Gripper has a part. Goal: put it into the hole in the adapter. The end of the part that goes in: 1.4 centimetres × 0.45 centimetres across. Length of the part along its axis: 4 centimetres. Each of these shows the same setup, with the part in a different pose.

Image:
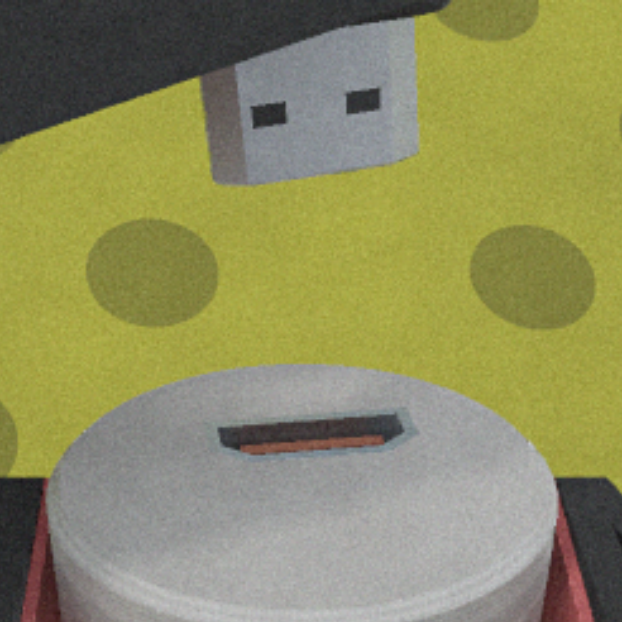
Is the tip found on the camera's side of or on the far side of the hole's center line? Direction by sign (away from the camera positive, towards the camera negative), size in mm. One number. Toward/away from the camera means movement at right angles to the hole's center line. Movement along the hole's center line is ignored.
0.0

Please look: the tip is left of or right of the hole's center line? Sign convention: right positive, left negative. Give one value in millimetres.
-0.1

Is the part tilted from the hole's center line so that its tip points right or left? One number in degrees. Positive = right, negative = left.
5.8
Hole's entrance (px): [312, 435]

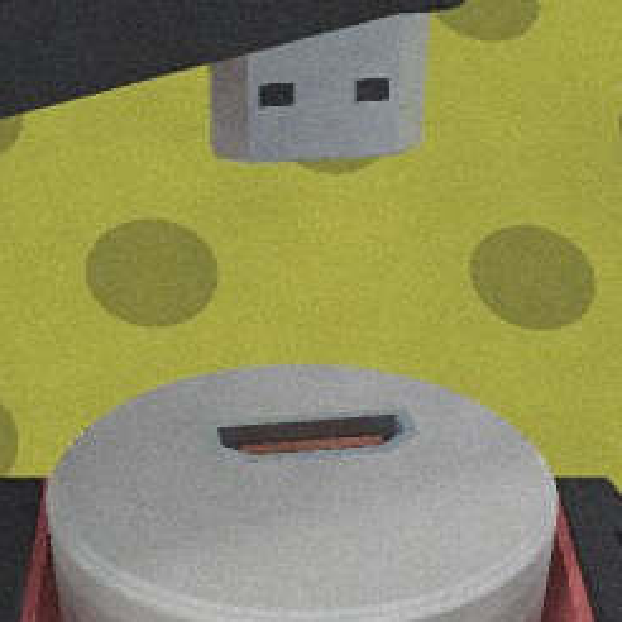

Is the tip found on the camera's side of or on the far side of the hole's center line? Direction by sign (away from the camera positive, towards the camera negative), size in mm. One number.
0.0

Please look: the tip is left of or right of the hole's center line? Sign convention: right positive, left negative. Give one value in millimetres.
0.0

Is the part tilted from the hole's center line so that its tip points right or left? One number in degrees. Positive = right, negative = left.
0.0
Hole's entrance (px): [312, 435]

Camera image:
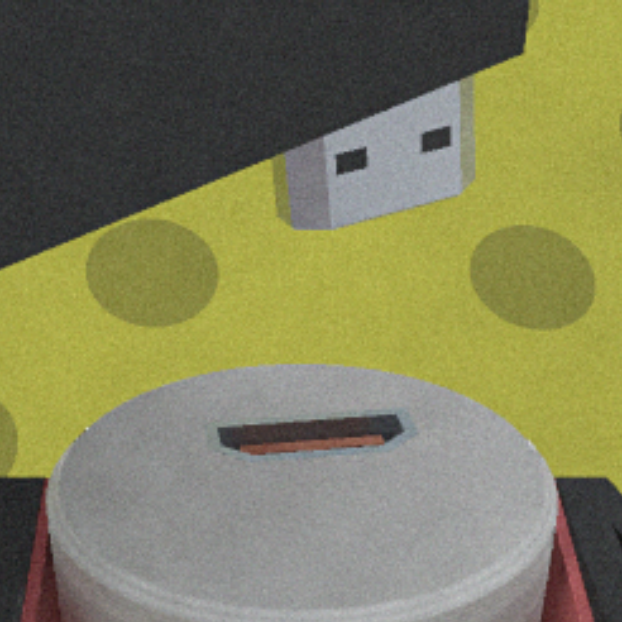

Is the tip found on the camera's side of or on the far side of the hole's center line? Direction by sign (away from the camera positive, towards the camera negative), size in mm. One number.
1.0

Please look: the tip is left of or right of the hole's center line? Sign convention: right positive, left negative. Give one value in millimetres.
4.6

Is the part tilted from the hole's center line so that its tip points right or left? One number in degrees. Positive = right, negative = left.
6.0
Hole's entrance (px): [312, 435]

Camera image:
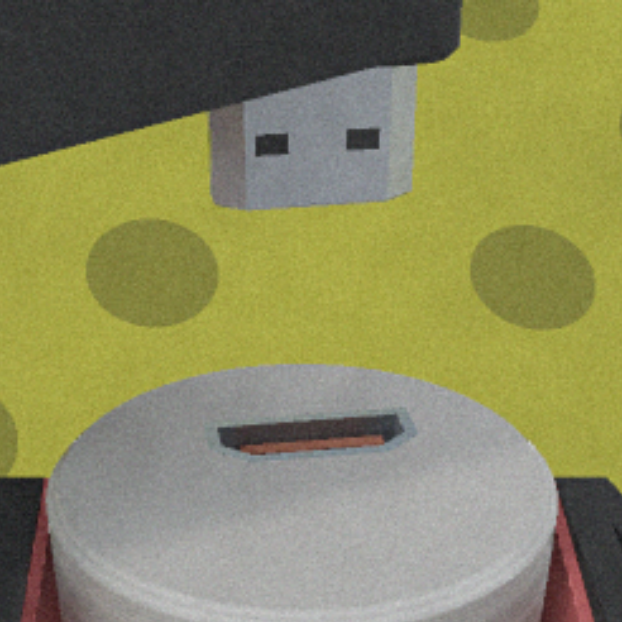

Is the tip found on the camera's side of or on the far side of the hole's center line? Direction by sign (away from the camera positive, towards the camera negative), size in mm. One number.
1.8

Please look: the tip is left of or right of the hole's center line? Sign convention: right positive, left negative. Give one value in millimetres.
-0.3

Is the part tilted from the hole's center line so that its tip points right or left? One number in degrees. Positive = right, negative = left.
0.9
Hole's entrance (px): [312, 435]

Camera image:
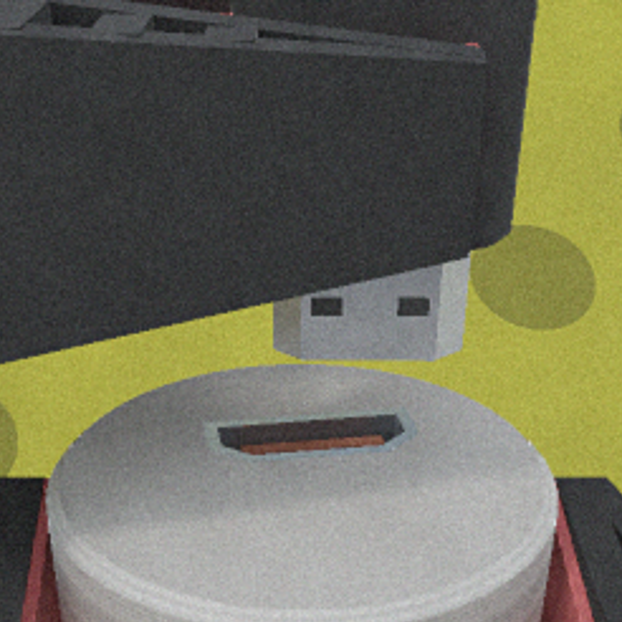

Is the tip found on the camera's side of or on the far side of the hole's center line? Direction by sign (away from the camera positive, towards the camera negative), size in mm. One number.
1.1

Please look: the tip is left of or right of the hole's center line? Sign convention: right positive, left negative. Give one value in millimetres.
3.9

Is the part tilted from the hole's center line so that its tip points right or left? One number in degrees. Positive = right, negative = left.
0.0
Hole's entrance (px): [312, 435]

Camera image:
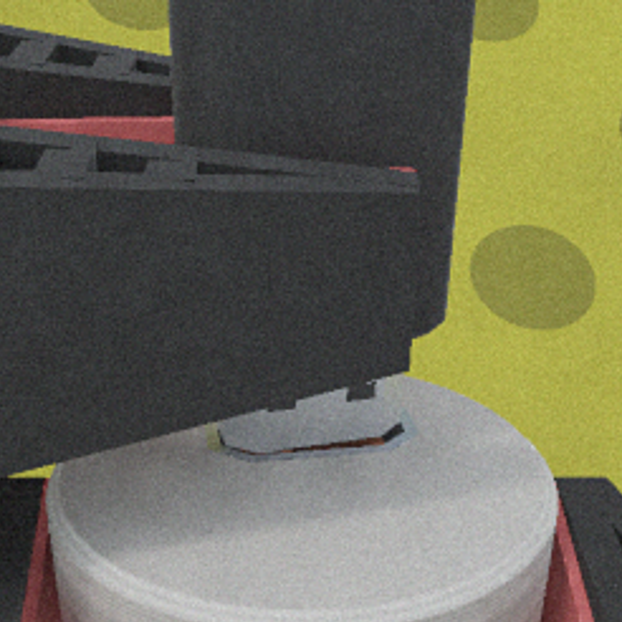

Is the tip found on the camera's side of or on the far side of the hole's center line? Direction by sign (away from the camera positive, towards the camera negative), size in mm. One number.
0.0

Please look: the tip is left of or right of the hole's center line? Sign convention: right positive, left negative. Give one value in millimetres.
0.0

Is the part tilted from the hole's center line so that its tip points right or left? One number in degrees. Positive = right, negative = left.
-0.3
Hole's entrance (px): [312, 435]
